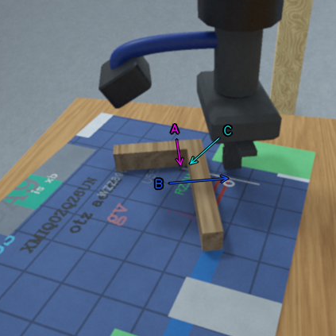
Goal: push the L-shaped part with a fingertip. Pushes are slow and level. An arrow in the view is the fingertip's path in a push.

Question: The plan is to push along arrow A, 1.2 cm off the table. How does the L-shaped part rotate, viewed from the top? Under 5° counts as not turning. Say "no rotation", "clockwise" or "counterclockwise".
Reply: no rotation

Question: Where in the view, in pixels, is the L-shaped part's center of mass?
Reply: (182, 175)

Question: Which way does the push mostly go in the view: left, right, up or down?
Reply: down

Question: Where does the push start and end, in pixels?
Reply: From (176, 139) to (180, 164)
